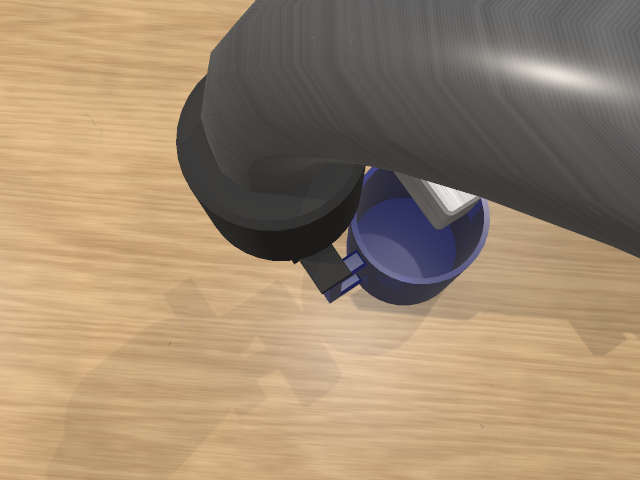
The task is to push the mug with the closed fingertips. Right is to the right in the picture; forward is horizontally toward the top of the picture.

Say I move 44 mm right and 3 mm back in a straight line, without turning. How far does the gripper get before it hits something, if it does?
About 28 mm
